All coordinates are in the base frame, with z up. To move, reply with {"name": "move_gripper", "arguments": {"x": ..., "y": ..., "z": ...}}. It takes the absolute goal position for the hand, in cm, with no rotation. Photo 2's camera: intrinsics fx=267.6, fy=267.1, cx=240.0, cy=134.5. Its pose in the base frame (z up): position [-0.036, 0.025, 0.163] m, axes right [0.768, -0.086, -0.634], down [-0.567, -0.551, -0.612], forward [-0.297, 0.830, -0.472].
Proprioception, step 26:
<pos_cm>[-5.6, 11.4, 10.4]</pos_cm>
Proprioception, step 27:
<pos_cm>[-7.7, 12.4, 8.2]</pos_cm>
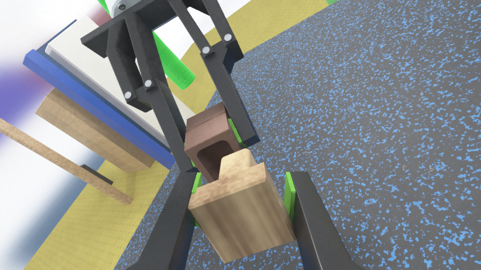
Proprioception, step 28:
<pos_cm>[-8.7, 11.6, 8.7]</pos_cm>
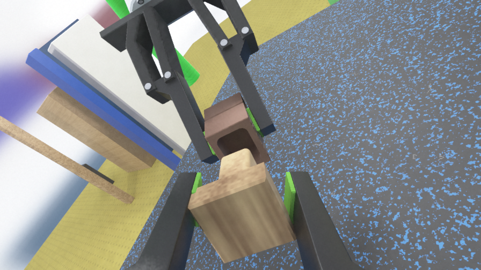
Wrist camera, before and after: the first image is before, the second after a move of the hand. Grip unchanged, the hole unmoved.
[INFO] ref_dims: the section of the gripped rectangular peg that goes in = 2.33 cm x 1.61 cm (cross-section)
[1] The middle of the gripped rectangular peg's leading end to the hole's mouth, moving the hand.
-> {"name": "move_gripper", "arguments": {"x": -8.7, "y": 13.4, "z": 8.8}}
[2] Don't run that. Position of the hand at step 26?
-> [-5.6, 11.4, 10.4]
